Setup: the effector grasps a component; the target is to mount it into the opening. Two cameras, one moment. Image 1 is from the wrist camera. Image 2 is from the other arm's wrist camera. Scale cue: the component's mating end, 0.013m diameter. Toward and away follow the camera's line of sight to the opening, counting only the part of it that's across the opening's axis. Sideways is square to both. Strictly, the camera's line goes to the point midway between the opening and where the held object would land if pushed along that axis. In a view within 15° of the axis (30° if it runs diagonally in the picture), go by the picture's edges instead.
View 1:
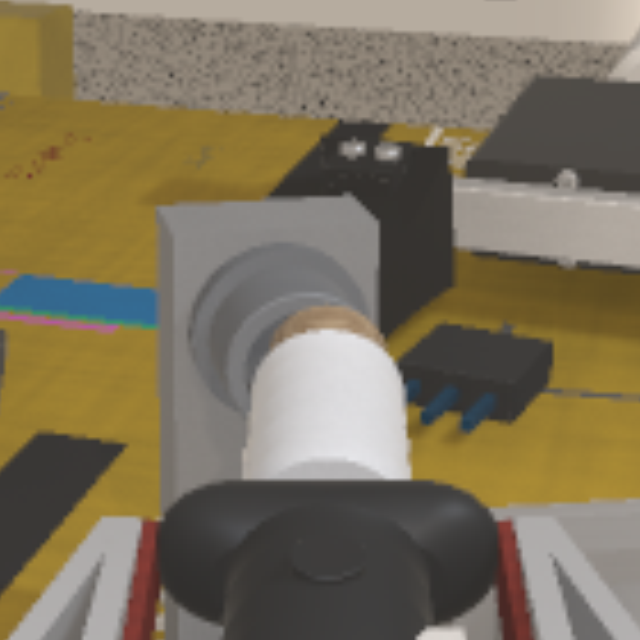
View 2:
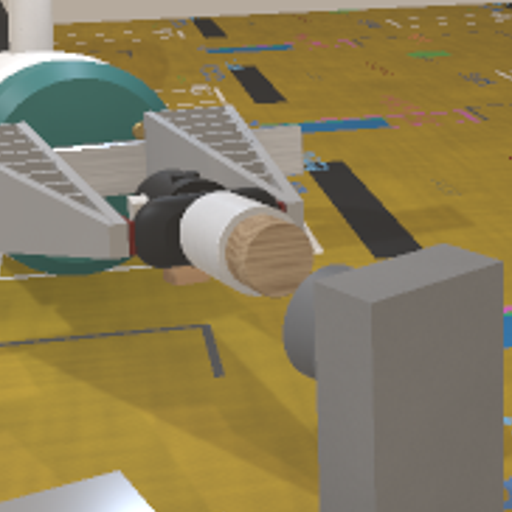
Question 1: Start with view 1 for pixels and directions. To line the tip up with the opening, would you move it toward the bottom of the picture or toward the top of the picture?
down
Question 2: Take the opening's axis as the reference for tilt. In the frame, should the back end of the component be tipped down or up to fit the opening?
up
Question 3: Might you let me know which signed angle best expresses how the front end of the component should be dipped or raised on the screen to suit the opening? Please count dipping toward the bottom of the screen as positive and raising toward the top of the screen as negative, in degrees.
+6°
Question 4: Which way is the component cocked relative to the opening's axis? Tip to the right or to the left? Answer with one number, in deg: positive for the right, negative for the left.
15
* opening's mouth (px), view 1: [302, 367]
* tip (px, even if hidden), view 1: [327, 355]
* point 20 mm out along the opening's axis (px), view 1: [348, 436]
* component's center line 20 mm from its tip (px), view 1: [327, 450]
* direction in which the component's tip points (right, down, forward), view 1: [0.00, -0.27, 0.96]
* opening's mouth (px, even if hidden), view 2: [327, 320]
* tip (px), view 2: [279, 260]
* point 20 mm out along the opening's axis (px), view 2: [254, 289]
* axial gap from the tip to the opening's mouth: 13.1 mm
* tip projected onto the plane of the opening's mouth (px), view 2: [329, 278]
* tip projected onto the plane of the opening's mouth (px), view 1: [298, 314]
